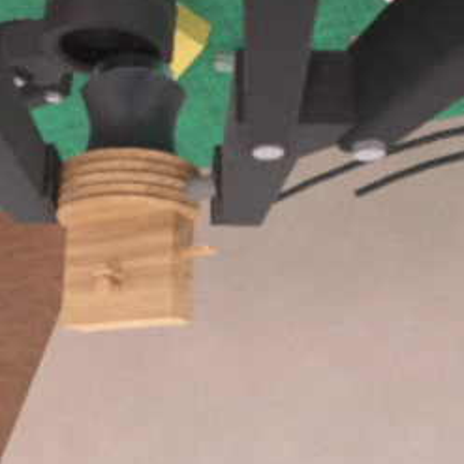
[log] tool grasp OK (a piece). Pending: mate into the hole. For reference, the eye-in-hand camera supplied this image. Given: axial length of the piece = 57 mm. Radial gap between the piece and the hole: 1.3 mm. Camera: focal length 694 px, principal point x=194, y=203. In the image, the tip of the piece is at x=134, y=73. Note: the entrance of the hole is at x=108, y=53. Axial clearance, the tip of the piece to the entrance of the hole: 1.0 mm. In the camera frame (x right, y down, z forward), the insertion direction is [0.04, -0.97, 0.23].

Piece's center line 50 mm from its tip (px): x=126, y=289
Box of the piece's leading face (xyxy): [95, 52, 172, 91]
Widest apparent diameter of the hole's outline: 98 px
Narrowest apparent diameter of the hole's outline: 42 px
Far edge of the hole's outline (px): x=107, y=72
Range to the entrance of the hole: 15.6 cm
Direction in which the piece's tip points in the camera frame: [0.01, -0.95, 0.32]
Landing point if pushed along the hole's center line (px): x=134, y=69
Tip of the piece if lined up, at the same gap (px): x=107, y=57
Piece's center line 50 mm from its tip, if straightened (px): x=121, y=292
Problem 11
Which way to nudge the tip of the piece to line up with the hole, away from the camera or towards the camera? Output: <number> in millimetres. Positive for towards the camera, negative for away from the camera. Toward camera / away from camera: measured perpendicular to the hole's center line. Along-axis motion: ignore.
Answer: 7.1
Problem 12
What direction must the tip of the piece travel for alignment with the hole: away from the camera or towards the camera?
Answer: Towards
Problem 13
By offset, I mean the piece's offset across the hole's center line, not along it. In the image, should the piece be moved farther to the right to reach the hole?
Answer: No
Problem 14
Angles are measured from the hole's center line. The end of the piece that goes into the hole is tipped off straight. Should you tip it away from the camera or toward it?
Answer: toward
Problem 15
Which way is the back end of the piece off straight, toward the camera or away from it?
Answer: Toward the camera, by 5°.
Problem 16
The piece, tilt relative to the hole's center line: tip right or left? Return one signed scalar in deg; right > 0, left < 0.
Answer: -1
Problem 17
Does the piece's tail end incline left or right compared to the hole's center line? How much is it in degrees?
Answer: Right, 1 deg
